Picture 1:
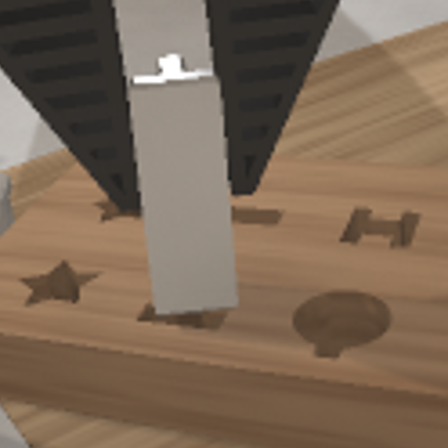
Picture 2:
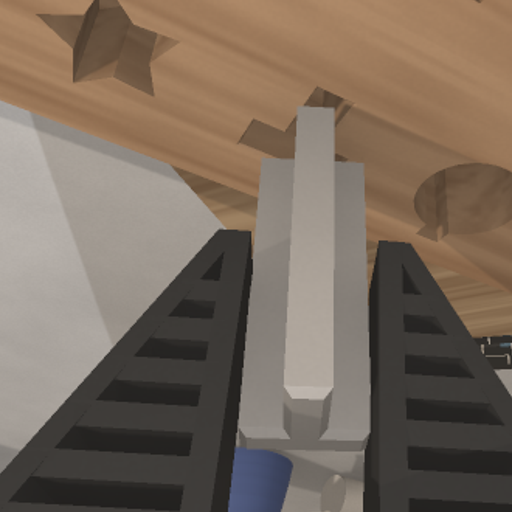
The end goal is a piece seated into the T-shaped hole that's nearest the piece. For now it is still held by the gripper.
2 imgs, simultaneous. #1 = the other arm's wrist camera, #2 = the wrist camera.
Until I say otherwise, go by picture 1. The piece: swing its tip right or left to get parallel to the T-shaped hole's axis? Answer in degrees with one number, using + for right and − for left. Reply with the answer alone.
2.0

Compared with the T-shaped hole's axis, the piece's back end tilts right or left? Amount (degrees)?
right, 2.0°

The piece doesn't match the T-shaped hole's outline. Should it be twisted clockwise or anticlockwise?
clockwise

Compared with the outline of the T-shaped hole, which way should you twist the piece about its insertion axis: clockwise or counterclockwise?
Twist it clockwise.

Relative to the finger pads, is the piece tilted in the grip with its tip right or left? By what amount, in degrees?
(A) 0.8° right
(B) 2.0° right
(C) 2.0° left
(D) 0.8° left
C

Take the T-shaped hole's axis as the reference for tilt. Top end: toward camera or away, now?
away

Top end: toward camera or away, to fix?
toward

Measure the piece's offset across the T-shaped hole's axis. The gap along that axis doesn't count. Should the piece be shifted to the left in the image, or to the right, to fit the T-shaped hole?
It should be shifted to the left.

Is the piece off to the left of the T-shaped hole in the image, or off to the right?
It's off to the right.
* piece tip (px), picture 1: [194, 293]
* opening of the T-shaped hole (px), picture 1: [191, 300]
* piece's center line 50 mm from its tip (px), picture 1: [173, 88]
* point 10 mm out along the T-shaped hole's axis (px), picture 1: [186, 264]
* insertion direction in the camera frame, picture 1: [0.13, 0.85, 0.51]
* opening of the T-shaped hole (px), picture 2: [309, 132]
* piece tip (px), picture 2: [313, 143]
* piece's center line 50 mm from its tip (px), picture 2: [306, 395]
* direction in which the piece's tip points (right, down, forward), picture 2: [0.00, -0.81, 0.59]
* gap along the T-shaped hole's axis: 2 mm
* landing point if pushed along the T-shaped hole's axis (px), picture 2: [314, 134]
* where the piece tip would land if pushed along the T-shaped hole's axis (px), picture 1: [195, 301]
